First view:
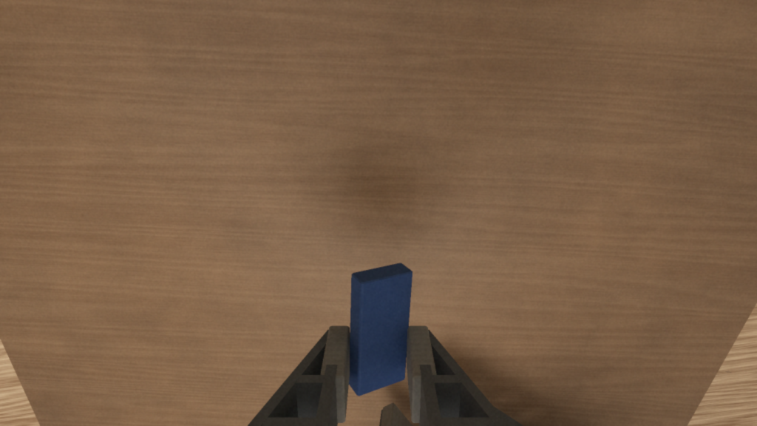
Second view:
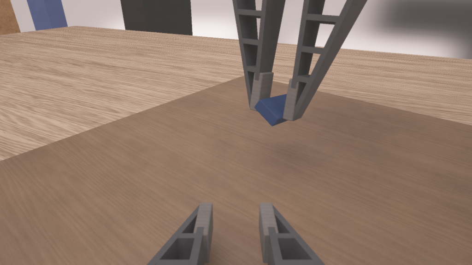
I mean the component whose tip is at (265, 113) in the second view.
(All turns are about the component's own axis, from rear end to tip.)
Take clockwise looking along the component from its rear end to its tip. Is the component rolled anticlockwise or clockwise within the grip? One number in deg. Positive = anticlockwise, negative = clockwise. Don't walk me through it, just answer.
30

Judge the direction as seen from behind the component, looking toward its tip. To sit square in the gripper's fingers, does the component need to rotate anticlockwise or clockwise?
Clockwise

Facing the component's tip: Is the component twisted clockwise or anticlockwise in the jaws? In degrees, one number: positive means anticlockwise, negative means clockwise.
-30

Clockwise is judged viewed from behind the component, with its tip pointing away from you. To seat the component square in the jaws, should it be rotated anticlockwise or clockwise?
Clockwise
